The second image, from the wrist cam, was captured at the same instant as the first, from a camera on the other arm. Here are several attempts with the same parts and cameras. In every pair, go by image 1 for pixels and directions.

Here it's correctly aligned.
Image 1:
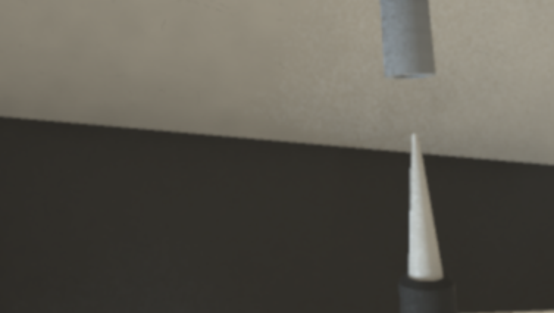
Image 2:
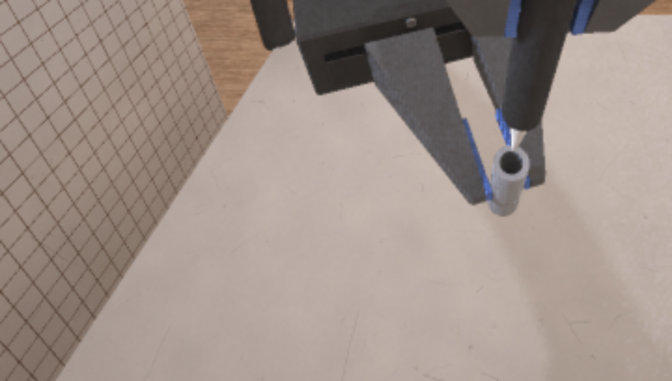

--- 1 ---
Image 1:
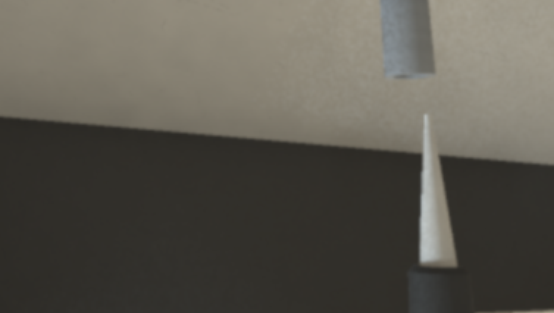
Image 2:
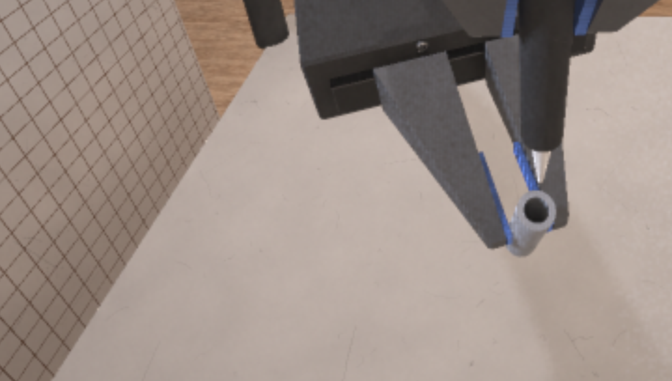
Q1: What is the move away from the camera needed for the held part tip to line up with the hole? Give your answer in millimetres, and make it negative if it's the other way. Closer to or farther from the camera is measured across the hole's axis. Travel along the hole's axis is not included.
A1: 5
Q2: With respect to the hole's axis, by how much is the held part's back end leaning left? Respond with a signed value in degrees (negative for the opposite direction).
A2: 1
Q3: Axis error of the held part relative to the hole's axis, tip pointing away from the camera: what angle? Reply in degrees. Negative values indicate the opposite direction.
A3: 11
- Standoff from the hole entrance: 9 mm

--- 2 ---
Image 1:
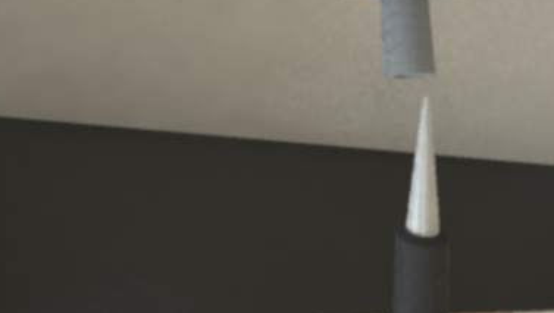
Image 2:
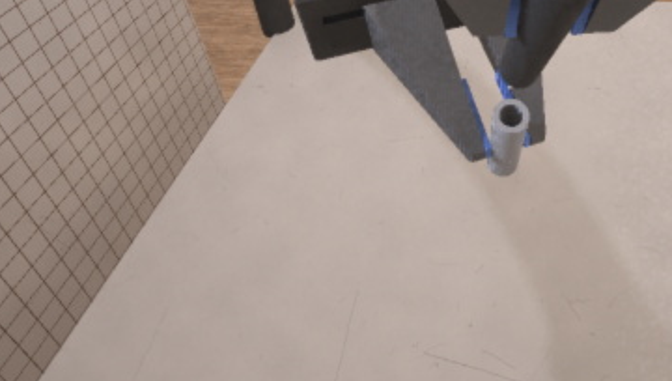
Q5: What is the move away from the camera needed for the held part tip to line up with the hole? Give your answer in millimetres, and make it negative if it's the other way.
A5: 7
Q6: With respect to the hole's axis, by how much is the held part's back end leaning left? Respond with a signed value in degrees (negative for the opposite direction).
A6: 7
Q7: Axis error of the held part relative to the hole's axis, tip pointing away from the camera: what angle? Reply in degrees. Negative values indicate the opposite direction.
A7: -14
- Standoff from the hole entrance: 5 mm

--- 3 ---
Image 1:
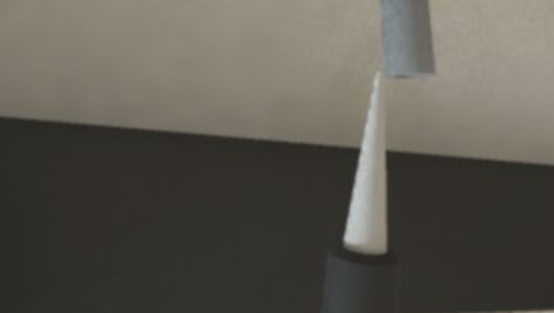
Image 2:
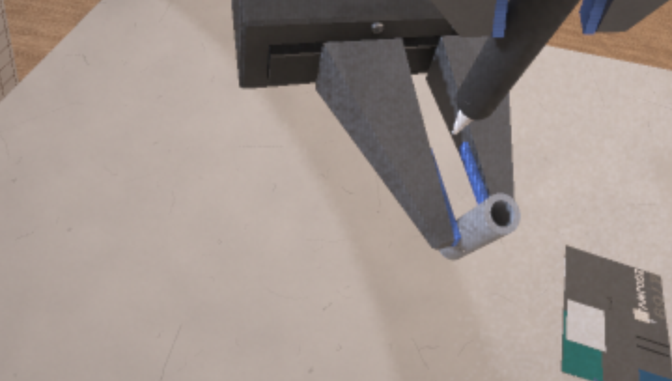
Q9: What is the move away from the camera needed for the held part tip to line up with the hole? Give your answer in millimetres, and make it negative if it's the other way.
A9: 27
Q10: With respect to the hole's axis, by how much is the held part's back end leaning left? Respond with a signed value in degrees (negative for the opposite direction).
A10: 8
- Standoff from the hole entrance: 2 mm

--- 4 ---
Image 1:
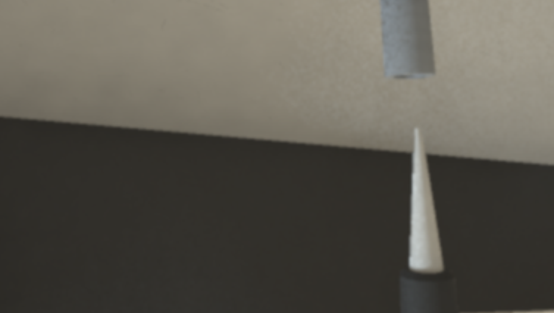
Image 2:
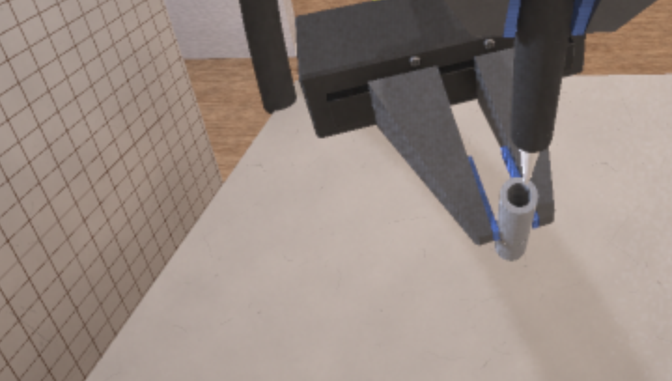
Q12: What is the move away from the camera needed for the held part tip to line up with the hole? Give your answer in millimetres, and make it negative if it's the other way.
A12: -1
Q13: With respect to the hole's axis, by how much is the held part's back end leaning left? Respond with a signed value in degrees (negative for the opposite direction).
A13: 1
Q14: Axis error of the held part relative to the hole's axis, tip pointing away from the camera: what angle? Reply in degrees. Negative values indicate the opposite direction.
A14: 2
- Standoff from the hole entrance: 11 mm

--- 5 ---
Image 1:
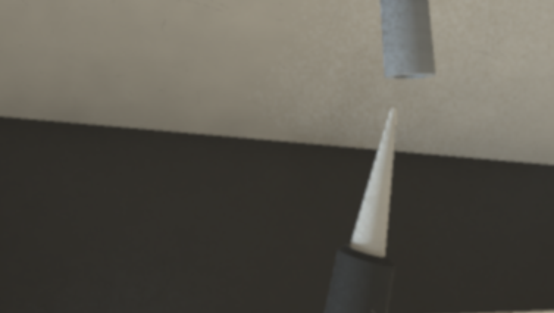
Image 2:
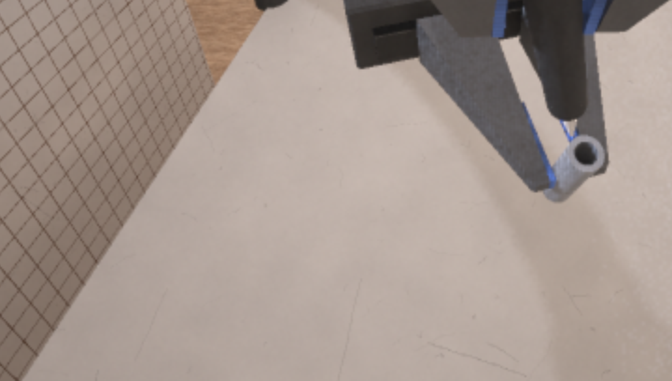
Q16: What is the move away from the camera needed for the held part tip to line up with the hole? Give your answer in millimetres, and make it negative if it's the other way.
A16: 6
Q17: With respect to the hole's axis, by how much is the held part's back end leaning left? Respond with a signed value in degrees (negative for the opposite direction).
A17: 14
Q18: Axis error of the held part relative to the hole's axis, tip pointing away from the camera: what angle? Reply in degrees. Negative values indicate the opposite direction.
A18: 7
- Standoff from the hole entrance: 7 mm
